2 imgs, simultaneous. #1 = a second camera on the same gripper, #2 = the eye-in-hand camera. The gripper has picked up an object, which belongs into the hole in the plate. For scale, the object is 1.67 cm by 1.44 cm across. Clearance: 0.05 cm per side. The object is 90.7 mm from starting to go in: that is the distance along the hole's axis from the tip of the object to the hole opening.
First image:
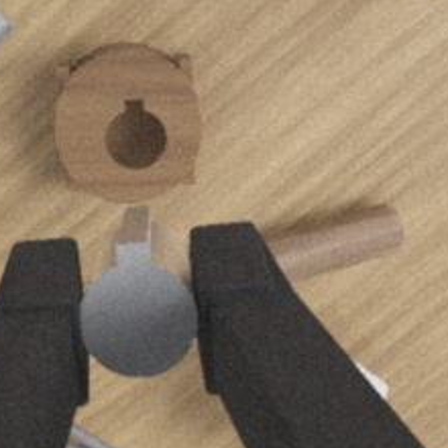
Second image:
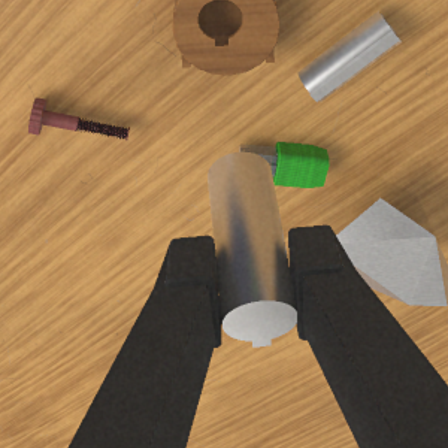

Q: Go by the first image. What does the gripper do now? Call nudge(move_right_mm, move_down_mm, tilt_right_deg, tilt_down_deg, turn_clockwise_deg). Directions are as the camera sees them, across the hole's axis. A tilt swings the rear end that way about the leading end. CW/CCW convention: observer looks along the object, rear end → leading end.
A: nudge(2.0, 0.0, 3, 10, 2)
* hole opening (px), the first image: [135, 139]
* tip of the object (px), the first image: [142, 265]
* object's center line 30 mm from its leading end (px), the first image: [139, 306]
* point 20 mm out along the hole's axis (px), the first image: [138, 159]
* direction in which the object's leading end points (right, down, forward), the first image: [0.06, -0.17, 0.98]
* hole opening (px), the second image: [220, 19]
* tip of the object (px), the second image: [239, 175]
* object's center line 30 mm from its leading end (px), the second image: [255, 285]
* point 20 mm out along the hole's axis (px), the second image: [222, 43]
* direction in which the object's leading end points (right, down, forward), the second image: [-0.09, -0.79, 0.61]
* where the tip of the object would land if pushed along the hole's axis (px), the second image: [226, 19]
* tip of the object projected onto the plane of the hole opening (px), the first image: [127, 139]
